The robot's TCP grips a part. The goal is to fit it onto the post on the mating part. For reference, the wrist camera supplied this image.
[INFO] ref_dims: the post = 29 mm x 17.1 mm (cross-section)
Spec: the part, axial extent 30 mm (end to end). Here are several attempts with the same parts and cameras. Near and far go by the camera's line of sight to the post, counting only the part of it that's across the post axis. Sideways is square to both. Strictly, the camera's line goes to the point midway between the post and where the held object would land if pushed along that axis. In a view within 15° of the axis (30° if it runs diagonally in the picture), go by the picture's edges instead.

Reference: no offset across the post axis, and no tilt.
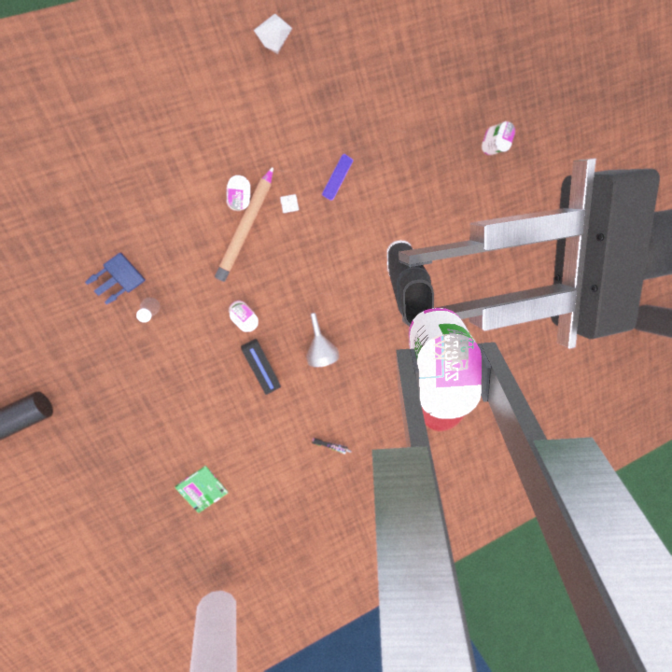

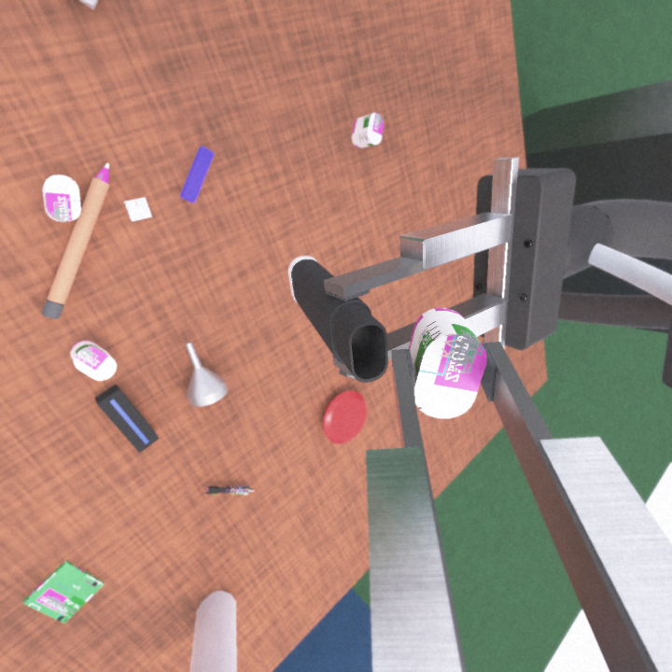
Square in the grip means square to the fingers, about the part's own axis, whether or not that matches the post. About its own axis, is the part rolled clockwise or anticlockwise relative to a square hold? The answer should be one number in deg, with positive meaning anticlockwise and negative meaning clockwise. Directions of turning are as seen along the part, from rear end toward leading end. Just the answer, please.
-16
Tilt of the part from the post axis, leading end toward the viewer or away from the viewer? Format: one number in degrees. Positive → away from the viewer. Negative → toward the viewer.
15
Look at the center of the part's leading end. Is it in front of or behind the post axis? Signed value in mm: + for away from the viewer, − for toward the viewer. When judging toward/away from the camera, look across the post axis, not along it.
19.2
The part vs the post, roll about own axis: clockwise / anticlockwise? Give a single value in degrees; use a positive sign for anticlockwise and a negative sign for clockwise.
-16
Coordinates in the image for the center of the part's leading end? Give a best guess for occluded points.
(436, 346)
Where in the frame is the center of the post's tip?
(369, 352)
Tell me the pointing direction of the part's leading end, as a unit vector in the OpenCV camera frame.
[0.06, -0.37, 0.93]

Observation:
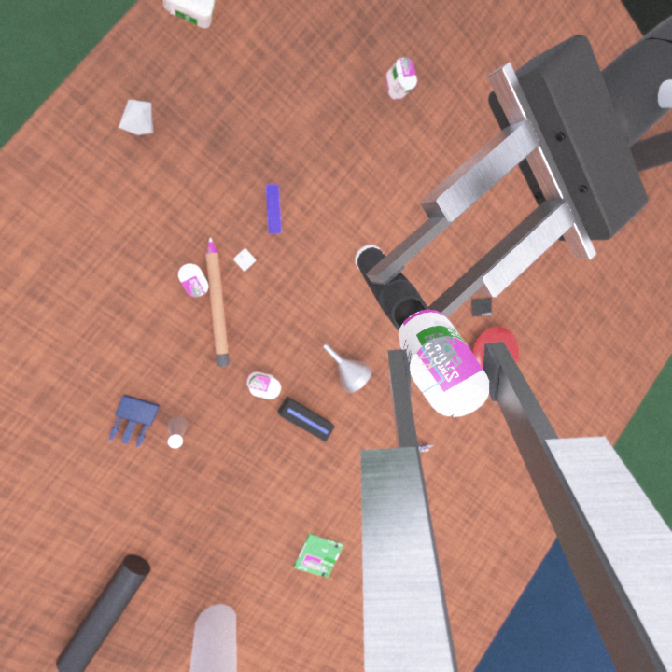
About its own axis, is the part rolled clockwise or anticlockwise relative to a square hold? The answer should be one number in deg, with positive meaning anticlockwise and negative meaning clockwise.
29
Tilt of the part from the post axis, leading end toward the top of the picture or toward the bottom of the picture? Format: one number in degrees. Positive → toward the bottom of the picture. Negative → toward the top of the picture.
0
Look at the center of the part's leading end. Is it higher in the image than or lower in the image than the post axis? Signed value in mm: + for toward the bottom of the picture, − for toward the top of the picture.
0.2
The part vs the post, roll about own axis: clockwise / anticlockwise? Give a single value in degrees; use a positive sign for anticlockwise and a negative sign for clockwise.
-1
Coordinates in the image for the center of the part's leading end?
(432, 345)
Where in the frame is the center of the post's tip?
(415, 321)
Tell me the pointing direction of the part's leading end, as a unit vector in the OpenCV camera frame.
[-0.01, -0.38, 0.92]
